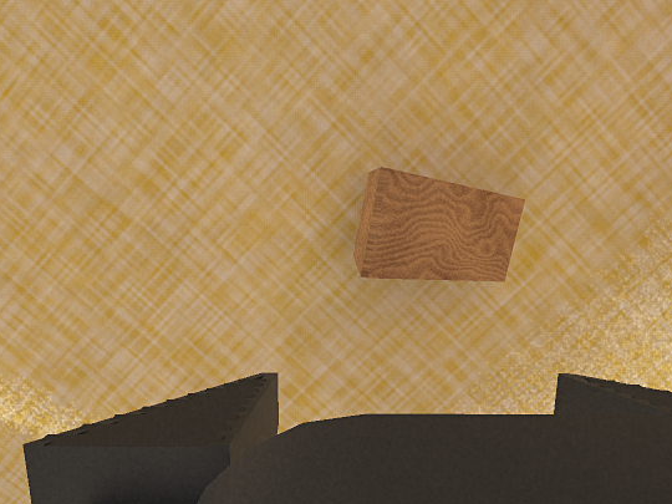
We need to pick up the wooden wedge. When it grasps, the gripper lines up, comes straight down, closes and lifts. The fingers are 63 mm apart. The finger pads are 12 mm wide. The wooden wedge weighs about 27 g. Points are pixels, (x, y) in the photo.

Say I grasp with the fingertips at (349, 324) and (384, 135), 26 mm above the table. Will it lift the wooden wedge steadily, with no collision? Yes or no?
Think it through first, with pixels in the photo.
Way in: clear.
The fingers overlap it by 16 mm from their tips.
Width at the pads: 32 mm
Once gripped, the pads press on it head-on.
Weight: about 27 g
Center of mass: (422, 227), 20 mm horizontally from the middle of where it's gripped
The pads can hold that.
Answer: Yes
